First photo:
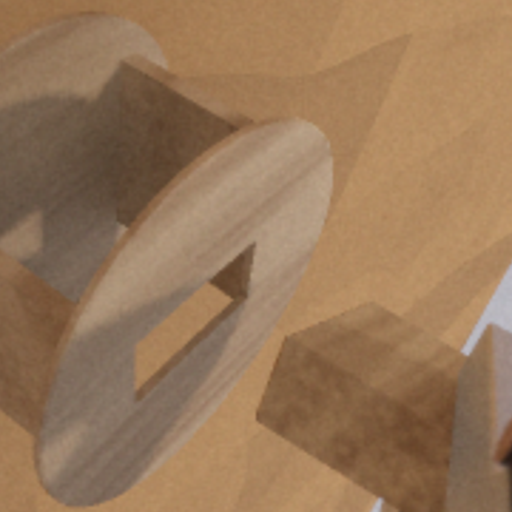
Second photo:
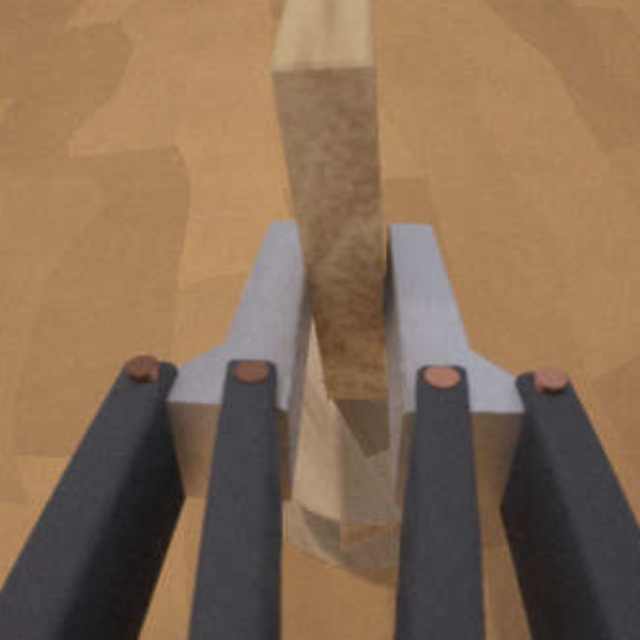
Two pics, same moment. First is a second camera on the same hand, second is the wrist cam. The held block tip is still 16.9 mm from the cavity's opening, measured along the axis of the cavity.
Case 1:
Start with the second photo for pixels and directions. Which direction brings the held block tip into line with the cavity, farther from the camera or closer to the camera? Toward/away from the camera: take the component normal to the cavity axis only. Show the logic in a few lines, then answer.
The second photo: tip at x=357, y=353, cavity at x=368, y=409
The first photo: tip at x=313, y=354, cavity at x=195, y=320
Let g be the gap along the axis, d the offset away from the second photo's camera, and s the offset to the right in the second photo
s ≈ -3.8 mm
In the second photo it looks 13.0 mm out along the axis: 0.51 g + 0.86 d + 0.02 s = 13.0
In the first photo it looks 16.8 mm out along the axis: 0.93 g + 0.33 d + 0.16 s = 16.8
Solving: g = 16.9 mm, d = 5.2 mm
Final answer: closer
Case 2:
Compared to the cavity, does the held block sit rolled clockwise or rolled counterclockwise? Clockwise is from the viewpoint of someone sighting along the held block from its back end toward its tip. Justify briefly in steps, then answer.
Across its tip, its midline runs from x=333, y=353 to x=382, y=353
Matched to the cavity, that would run from x=335, y=363 to x=379, y=343
So it's rolled about 28° clockwise
Final answer: clockwise
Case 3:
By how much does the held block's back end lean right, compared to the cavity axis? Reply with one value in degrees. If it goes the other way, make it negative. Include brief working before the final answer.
Tip at x=357, y=353
50 mm back along its center line: x=343, y=202
If it were straight, that would be at x=366, y=194
The difference has a component of 22.1 px left
At about 5.46 px/mm, that's 22.1 / 5.46 = 4.0 mm
Its back end leans asin(4.0 / 50) = 5° that way, so its tip points right
Final answer: -5
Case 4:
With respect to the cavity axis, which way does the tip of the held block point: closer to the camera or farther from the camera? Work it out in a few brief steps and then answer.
Tip at x=357, y=353
50 mm back along its center line: x=343, y=202
If it were straight, that would be at x=366, y=194
The difference has a component of 8.8 px closer to the camera
At about 3.56 px/mm, that's 8.8 / 3.56 = 2.5 mm
Its back end leans asin(2.5 / 50) = 3° that way, so its tip points farther from the camera
Final answer: farther
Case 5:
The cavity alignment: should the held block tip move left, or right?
right
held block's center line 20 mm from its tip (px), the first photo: x=429, y=424
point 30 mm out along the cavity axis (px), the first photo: x=361, y=435
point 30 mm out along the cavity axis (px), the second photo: x=375, y=339
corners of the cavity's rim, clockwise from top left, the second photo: x=321, y=380, x=368, y=361, x=418, y=438, x=368, y=461
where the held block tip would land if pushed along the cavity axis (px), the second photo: x=355, y=391
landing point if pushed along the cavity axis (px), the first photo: x=223, y=293
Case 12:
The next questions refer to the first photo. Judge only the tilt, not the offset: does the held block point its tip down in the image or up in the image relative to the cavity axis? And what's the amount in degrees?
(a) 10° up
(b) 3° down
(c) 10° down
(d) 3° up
b
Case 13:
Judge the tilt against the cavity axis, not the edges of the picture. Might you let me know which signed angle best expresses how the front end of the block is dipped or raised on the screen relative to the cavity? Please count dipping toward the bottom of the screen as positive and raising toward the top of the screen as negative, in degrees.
+3°
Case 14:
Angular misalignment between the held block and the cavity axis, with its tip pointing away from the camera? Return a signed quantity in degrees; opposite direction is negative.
5
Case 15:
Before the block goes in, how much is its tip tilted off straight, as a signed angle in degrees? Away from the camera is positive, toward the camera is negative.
+5°
